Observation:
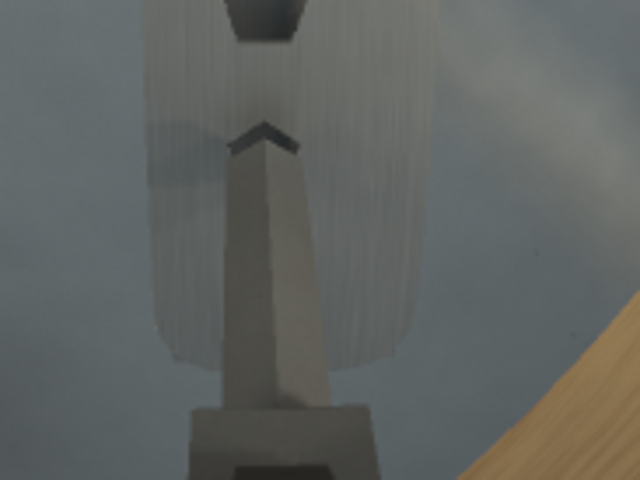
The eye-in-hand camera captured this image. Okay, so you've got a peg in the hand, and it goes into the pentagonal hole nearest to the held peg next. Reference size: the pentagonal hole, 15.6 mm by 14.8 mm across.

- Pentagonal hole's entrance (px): (263, 154)
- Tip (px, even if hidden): (264, 166)
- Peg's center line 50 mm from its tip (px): (273, 353)
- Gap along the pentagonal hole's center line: 7 mm
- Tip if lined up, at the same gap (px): (264, 169)
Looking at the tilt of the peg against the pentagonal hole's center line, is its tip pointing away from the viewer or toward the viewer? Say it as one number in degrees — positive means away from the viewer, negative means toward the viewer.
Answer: -11
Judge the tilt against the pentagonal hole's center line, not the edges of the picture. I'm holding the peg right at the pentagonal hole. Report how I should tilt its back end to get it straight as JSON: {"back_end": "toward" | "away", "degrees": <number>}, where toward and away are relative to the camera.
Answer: {"back_end": "toward", "degrees": 11}
